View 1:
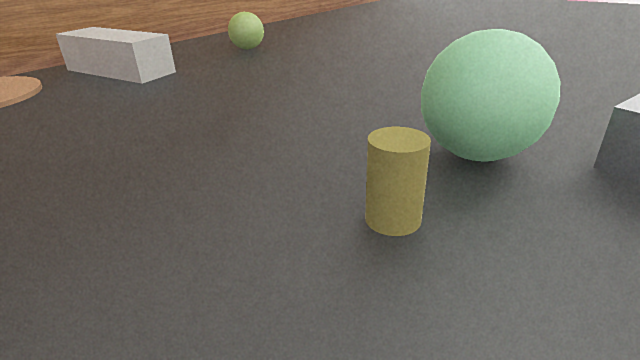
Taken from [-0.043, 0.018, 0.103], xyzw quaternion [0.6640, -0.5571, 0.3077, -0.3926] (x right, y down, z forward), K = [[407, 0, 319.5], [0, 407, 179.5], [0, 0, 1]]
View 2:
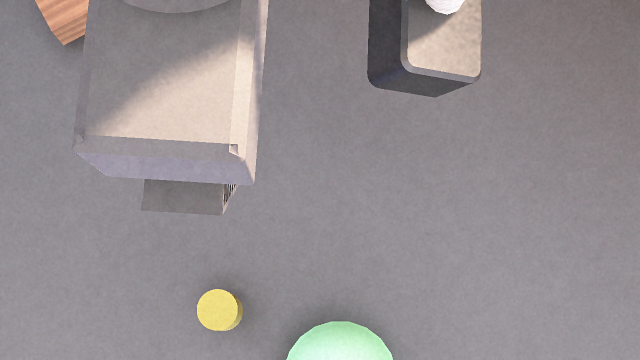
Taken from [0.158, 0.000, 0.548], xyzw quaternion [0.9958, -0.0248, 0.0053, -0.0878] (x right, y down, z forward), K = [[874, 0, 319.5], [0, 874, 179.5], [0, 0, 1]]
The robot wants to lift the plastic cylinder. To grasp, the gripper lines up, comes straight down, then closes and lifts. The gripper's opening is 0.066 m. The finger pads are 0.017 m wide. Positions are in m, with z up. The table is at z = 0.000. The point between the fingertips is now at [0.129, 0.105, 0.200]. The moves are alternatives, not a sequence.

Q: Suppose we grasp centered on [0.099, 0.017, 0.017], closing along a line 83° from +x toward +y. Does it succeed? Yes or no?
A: Yes

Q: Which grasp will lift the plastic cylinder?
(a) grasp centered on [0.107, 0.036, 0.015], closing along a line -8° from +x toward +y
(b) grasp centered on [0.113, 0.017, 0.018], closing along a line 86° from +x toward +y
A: (b)

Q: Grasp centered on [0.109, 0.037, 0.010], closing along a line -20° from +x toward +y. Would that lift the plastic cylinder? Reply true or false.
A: false
